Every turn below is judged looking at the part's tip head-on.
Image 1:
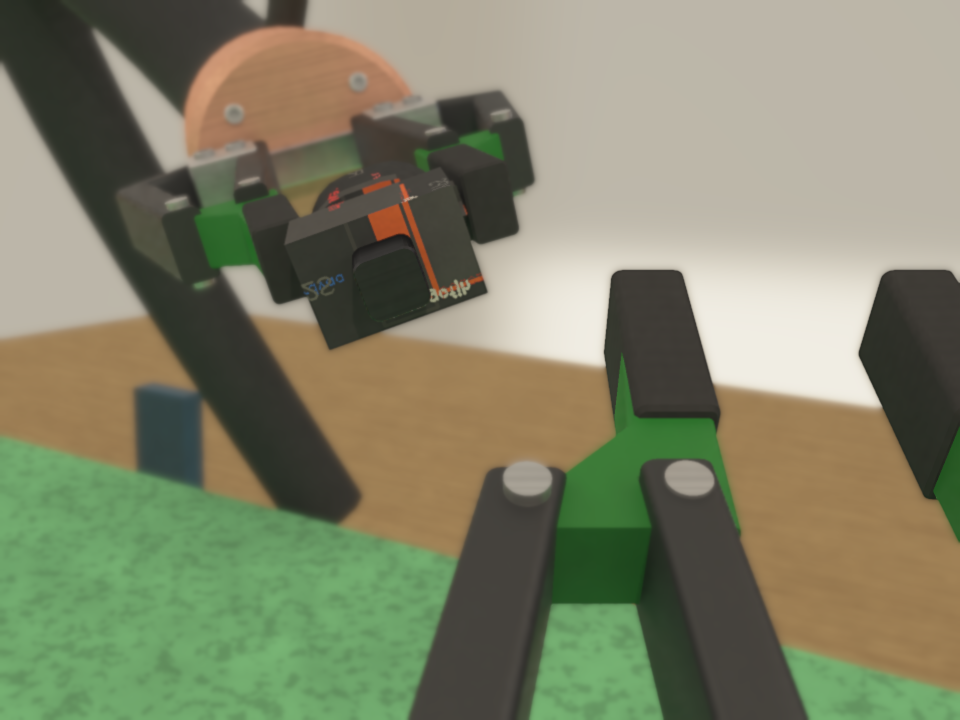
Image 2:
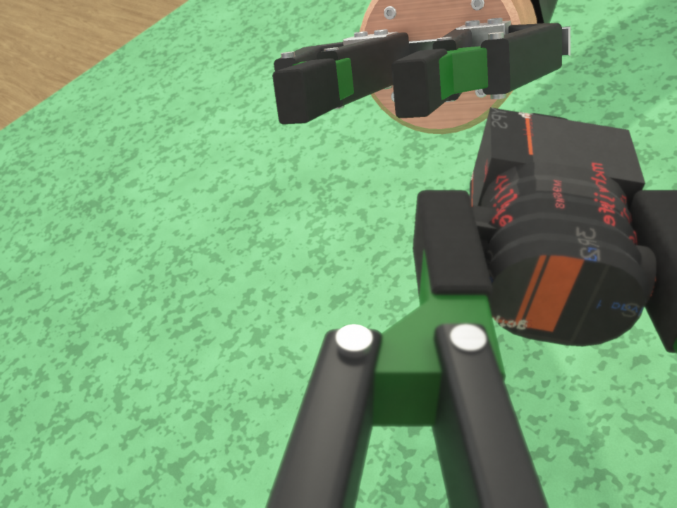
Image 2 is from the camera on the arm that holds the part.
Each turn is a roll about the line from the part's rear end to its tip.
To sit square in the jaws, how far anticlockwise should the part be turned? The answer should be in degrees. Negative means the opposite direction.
-6
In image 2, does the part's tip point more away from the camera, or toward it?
away
